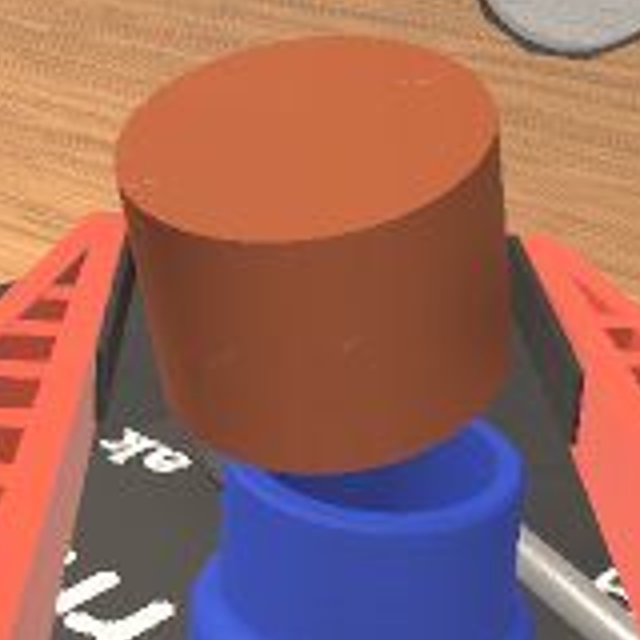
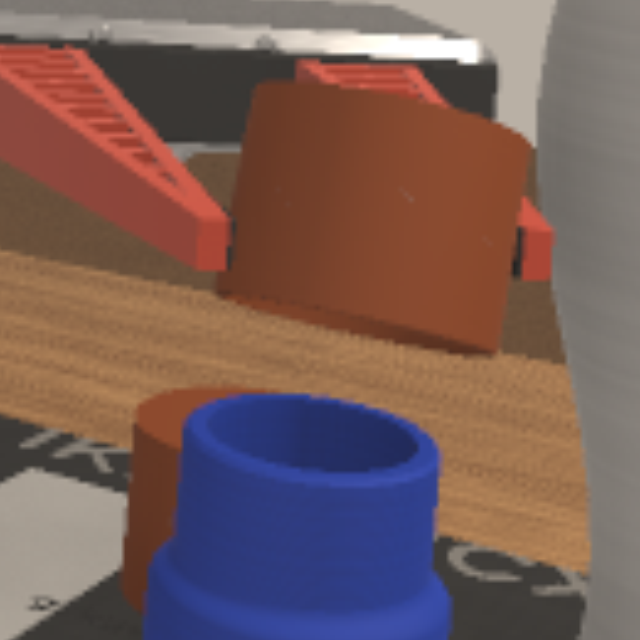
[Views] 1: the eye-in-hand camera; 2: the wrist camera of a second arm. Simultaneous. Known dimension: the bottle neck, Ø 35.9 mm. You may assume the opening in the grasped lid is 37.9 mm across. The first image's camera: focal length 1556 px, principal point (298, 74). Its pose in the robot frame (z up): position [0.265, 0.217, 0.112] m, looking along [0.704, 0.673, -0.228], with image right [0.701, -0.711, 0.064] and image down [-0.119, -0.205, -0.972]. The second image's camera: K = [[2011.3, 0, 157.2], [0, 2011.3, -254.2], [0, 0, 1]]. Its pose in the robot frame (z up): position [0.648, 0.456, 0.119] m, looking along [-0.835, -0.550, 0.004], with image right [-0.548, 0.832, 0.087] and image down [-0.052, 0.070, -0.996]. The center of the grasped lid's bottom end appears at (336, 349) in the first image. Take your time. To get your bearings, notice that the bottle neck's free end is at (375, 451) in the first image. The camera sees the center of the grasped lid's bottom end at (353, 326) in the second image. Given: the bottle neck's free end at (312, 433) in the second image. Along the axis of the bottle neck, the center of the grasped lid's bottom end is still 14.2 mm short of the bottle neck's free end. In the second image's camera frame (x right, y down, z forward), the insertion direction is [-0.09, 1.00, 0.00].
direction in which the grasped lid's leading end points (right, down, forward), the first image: [0.13, 0.87, 0.48]
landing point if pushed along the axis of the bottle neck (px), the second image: (344, 426)
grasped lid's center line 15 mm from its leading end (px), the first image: (321, 243)
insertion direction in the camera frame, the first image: [-0.06, 0.97, 0.23]
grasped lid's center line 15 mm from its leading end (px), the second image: (372, 220)

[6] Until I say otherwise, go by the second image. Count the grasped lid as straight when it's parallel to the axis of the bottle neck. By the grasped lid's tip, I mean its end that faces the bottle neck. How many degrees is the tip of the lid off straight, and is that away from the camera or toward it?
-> 19°, toward the camera

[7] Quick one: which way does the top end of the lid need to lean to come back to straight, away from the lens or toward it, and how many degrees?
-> Toward the lens, 19°
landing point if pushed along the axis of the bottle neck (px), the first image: (328, 461)
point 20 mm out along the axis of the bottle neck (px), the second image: (324, 290)

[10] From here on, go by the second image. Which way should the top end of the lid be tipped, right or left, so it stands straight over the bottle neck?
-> It should be tipped left.

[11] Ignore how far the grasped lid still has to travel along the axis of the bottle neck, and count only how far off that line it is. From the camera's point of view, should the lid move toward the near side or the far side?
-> Toward the near side.
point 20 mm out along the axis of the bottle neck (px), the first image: (388, 294)
